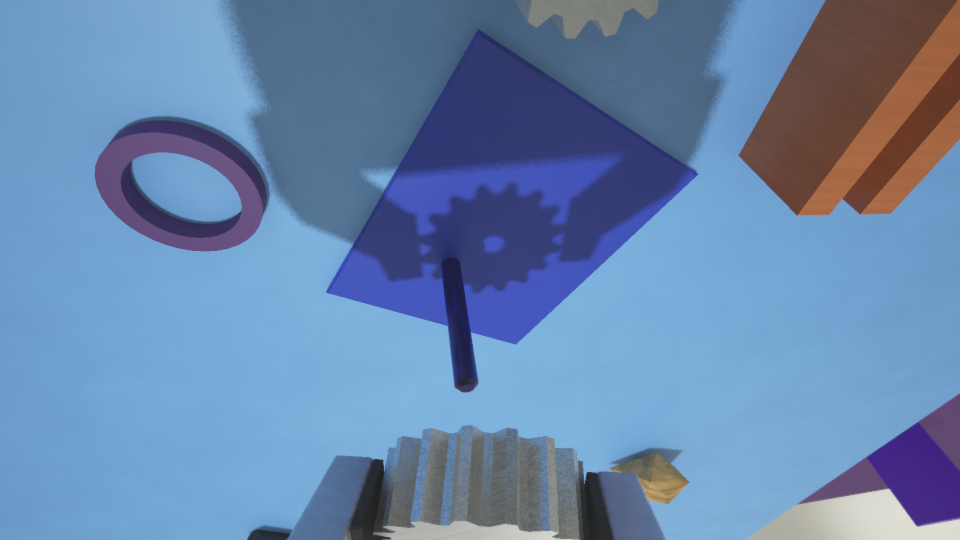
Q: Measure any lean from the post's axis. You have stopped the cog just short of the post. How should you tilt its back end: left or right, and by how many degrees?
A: Right, 11°
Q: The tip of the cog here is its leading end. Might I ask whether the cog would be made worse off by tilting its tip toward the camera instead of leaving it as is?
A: Yes
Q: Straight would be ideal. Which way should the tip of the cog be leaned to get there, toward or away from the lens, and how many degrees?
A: Away from the lens, 4°
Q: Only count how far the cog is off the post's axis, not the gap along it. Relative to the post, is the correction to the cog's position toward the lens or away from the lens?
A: Toward the lens
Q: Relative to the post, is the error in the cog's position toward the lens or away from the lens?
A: Away from the lens
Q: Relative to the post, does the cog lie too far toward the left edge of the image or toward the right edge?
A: It lies too far toward the right edge.
